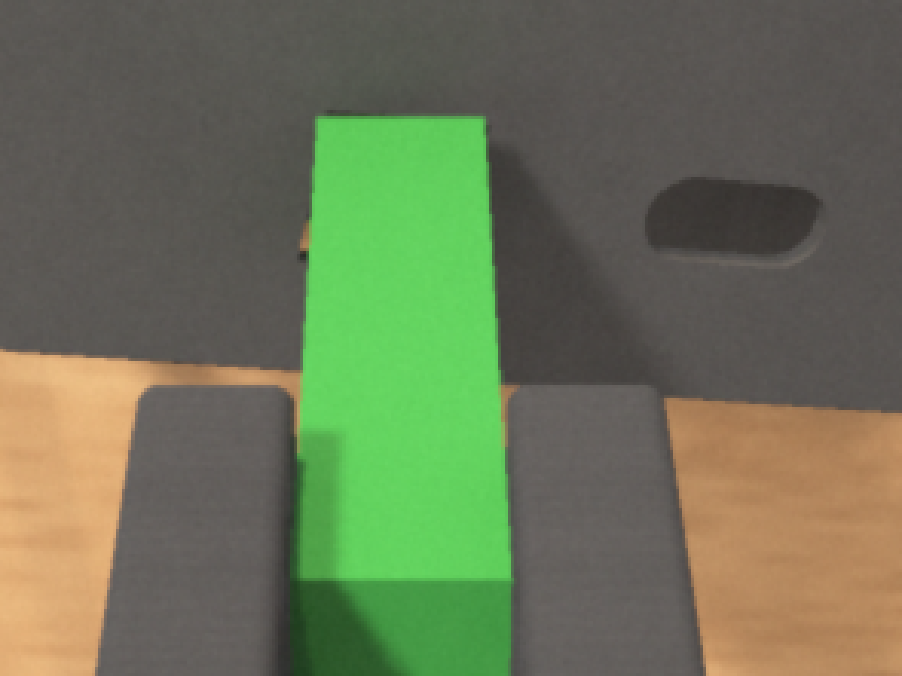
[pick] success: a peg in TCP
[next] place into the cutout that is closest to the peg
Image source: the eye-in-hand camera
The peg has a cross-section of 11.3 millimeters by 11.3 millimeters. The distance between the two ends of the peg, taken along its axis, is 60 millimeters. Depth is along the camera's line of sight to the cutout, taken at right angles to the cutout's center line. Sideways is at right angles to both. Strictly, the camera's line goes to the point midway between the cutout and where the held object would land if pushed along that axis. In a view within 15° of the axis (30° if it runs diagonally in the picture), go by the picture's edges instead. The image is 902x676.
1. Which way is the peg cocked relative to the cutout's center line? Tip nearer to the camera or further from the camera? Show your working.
Tip at (400, 193)
50 mm back along its center line: (400, 574)
If it were straight, that would be at (577, 602)
The difference has a component of 83.5 px nearer to the camera
At about 14.52 px/mm, that's 83.5 / 14.52 = 5.8 mm
Its tail end leans asin(5.8 / 50) = 7° that way, so its tip points further from the camera
=> Further
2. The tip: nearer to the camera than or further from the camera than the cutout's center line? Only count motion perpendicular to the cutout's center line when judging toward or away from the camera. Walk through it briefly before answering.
Tip at (400, 193), cutout at (393, 194)
Gap along the axis ≈ 1.5 mm
Pushed straight in, it lands at (396, 183)
Its miss has a component of 8.5 px nearer to the camera
Scale that way ≈ 12.64 px/mm
Offset = 8.5 / 12.64 = 0.7 mm
=> Nearer
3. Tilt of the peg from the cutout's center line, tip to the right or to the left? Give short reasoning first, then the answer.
Tip at (400, 193)
50 mm back along its center line: (400, 574)
If it were straight, that would be at (577, 602)
The difference has a component of 150.4 px to the left
At about 18.12 px/mm, that's 150.4 / 18.12 = 8.3 mm
Its tail end leans asin(8.3 / 50) = 10° that way, so its tip points to the right
=> Right
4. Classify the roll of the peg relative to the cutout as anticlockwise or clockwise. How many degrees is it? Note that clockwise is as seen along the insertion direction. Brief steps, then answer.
Across its tip, its midline runs from (318, 193) to (483, 193)
Matched to the cutout, that would run from (319, 179) to (481, 207)
So it's rolled about 11° anticlockwise
=> Anticlockwise, 11°
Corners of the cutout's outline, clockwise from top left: (326, 110), (491, 125), (457, 274), (297, 261)
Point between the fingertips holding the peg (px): (400, 527)
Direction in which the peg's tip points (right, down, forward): [0.00, -0.51, 0.86]
